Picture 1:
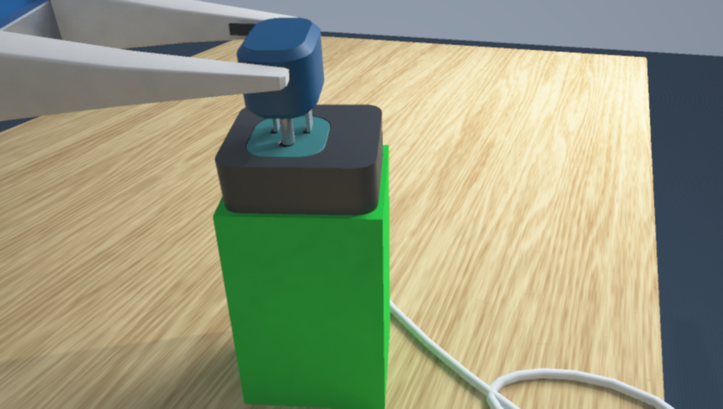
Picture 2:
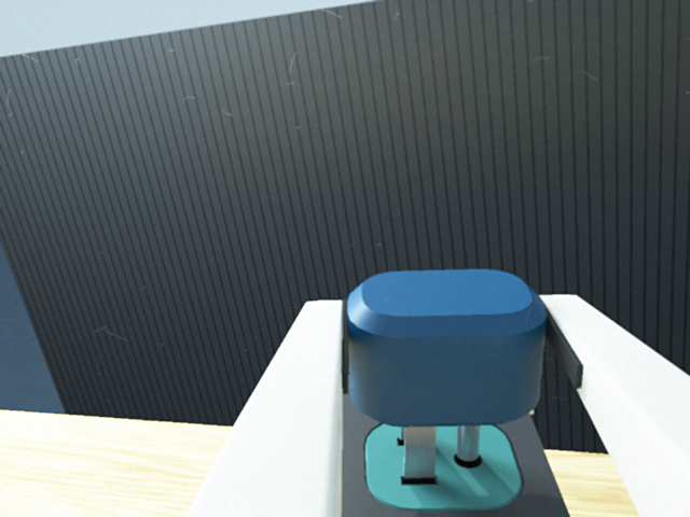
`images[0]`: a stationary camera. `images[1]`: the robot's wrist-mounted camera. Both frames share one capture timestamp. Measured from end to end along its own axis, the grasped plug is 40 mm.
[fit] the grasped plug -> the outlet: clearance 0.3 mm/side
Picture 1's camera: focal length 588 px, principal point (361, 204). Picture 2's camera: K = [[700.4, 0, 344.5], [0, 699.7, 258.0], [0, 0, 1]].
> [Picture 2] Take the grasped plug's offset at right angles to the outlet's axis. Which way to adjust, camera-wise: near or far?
Near.
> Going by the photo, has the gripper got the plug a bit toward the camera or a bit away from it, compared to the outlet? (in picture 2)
A bit away from the camera, 1.0 mm.
